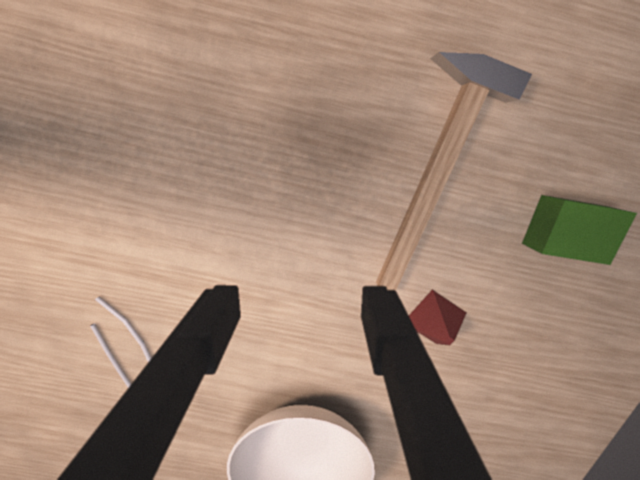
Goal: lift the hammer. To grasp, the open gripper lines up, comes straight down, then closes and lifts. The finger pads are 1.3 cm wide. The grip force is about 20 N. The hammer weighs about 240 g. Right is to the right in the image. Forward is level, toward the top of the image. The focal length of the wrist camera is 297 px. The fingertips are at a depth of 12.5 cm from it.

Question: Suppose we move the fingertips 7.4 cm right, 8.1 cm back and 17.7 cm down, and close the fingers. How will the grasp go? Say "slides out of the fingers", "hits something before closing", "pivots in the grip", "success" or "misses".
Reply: pivots in the grip
